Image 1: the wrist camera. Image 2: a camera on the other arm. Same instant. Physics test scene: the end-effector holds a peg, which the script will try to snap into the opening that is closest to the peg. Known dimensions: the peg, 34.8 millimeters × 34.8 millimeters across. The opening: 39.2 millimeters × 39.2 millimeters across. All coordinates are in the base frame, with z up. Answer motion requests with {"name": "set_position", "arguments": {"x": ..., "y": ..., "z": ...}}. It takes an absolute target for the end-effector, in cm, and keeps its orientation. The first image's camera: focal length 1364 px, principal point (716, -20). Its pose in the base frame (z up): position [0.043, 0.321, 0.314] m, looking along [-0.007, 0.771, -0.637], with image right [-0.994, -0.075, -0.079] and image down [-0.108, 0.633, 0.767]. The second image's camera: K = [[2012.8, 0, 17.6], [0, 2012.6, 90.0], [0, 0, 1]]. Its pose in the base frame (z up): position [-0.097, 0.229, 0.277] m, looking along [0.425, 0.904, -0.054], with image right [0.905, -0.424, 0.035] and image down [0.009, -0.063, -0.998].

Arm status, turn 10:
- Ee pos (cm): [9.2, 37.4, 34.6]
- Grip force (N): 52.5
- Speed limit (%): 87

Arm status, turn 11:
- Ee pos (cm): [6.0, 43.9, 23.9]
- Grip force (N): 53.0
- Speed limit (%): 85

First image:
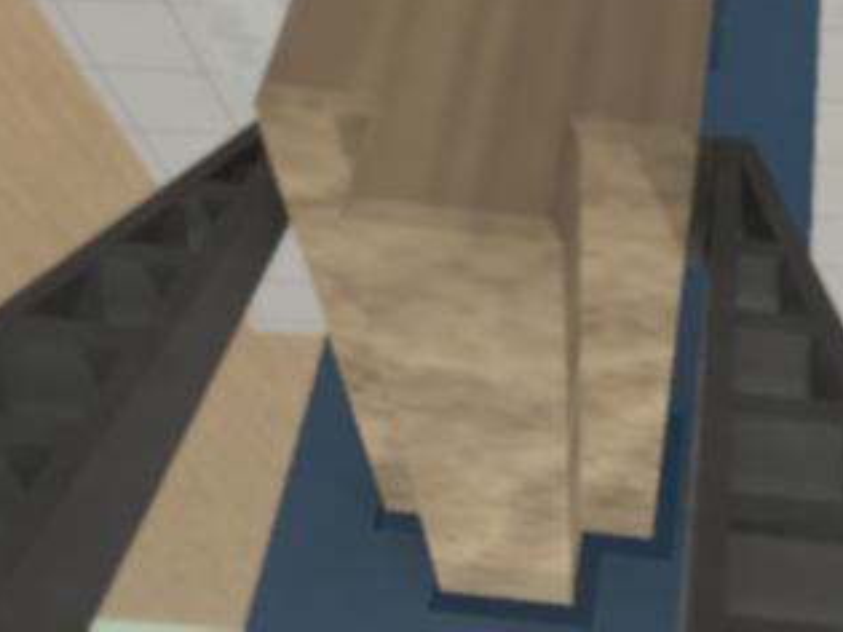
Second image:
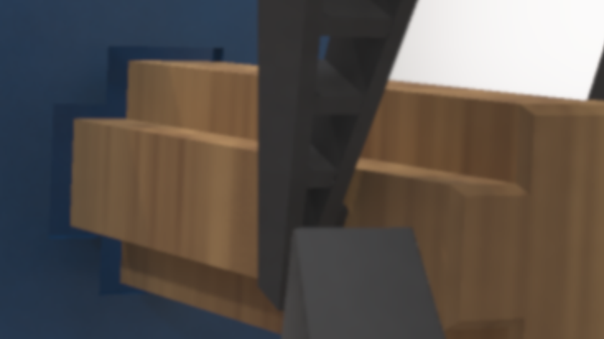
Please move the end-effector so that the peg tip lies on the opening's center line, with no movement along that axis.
{"name": "set_position", "arguments": {"x": 5.9, "y": 43.9, "z": 23.9}}
